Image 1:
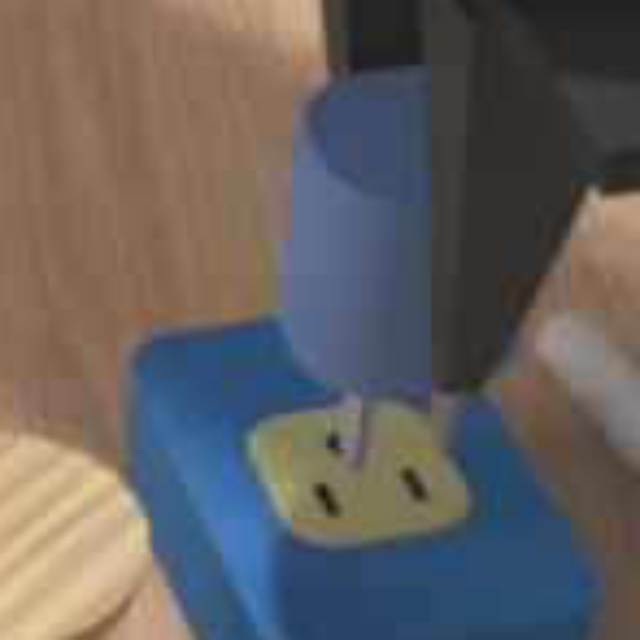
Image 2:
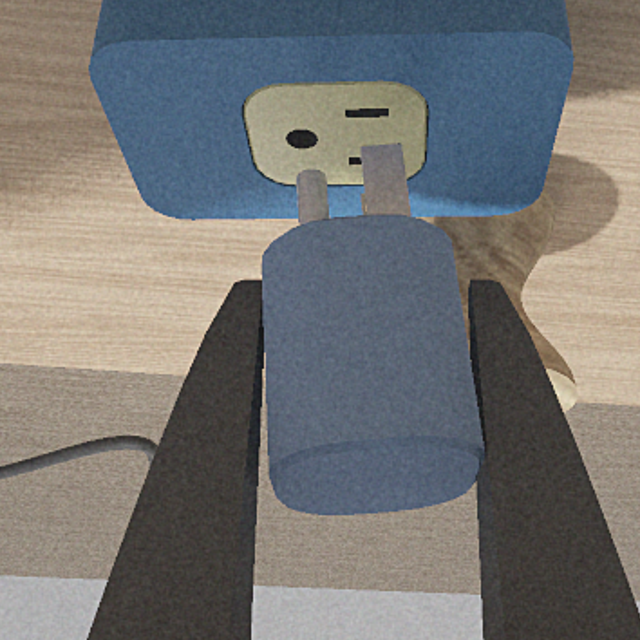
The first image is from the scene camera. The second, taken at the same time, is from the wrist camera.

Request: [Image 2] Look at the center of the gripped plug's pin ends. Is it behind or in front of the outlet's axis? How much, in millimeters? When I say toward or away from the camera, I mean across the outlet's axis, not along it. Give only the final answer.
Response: 2.3 mm in front
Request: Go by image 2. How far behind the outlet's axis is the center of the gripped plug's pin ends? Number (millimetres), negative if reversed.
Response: -2.3
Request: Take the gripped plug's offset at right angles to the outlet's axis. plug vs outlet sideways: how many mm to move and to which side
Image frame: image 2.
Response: 1.8 mm, left
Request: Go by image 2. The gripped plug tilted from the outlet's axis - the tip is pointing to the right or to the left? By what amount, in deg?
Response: 5° left
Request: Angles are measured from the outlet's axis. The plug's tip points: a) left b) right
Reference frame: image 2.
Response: a
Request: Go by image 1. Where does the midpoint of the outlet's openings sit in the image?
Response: (358, 469)
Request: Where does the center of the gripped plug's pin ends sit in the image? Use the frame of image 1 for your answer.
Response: (383, 426)
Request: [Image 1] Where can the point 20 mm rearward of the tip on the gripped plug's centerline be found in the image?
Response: (399, 315)
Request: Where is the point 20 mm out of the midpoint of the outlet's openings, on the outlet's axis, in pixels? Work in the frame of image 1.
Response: (369, 353)
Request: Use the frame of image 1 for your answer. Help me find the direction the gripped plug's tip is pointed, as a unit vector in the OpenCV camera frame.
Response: [-0.03, 0.68, 0.74]
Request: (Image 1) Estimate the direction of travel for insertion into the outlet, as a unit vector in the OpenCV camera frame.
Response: [-0.01, 0.74, 0.68]
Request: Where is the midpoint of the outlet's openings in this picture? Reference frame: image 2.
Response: (337, 138)
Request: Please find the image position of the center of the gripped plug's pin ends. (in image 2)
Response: (347, 172)
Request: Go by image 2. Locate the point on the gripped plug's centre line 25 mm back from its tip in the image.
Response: (361, 312)
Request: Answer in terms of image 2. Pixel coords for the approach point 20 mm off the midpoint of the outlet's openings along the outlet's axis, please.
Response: (335, 241)
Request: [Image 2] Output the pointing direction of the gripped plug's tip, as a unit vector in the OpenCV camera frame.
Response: [-0.08, -0.87, 0.49]
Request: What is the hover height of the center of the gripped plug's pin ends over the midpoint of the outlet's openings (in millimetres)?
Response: 8.7
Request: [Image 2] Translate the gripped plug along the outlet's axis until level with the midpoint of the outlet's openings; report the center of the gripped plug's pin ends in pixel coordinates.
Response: (348, 129)
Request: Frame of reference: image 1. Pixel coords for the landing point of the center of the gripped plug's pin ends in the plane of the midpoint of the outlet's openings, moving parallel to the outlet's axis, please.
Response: (378, 475)
